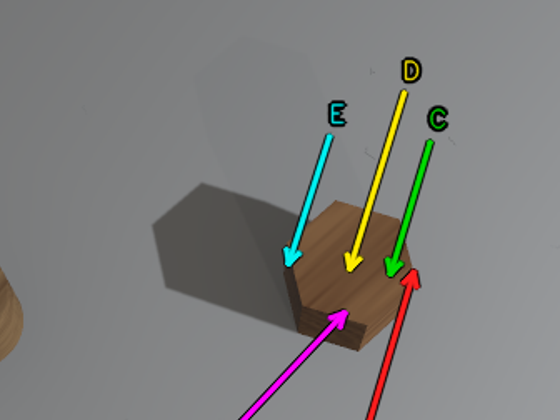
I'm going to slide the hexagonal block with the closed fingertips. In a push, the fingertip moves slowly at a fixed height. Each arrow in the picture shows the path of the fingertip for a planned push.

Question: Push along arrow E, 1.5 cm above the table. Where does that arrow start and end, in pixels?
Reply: From (329, 136) to (288, 263)

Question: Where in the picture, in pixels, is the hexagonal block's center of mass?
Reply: (347, 277)

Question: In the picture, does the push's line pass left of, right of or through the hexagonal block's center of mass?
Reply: Left of it

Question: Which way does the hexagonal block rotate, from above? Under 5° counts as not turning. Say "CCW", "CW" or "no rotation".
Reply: CCW
